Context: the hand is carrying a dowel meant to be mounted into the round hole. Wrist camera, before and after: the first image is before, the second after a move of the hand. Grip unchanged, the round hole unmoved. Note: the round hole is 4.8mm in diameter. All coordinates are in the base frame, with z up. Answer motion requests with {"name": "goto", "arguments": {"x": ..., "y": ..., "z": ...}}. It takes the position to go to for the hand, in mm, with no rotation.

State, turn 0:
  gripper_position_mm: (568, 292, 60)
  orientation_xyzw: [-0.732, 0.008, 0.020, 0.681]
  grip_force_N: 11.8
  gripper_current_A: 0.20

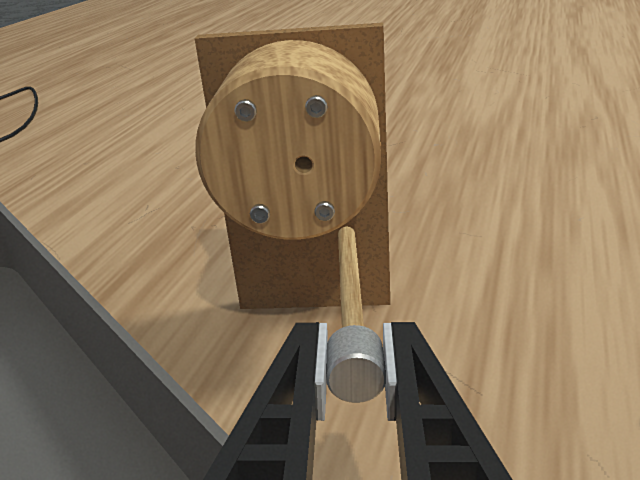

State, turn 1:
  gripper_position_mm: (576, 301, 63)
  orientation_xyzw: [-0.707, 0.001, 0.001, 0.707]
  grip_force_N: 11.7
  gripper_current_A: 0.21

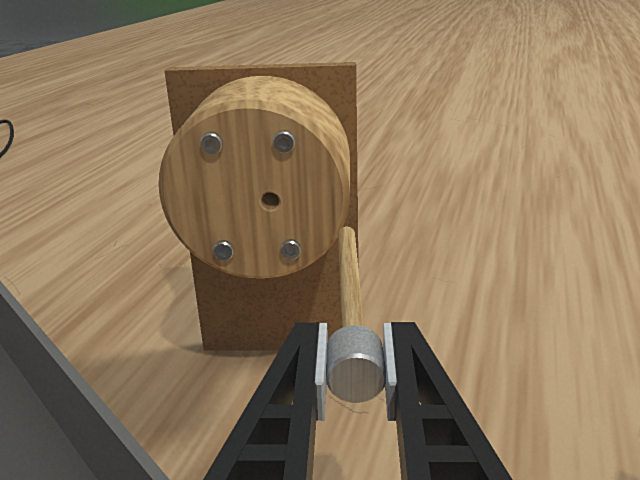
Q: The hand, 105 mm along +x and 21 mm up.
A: {"name": "goto", "arguments": {"x": 681, "y": 301, "z": 84}}
